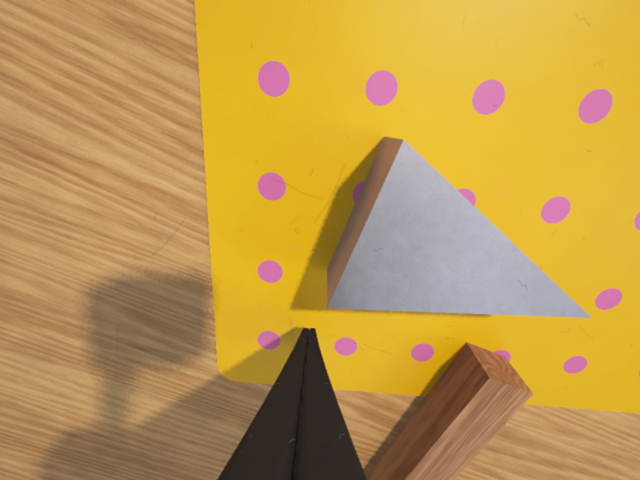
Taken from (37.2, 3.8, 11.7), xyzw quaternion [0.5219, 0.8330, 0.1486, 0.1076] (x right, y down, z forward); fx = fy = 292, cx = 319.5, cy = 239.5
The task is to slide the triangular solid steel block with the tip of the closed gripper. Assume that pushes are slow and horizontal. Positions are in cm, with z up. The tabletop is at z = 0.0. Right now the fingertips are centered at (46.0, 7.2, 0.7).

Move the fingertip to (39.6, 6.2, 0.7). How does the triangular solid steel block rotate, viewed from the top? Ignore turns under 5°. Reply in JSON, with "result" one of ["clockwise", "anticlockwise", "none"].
{"result": "clockwise"}

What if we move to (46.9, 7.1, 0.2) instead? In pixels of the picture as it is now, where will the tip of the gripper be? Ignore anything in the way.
(302, 347)

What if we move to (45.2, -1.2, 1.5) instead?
(122, 264)

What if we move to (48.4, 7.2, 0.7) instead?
(290, 376)

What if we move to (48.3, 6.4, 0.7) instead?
(274, 370)
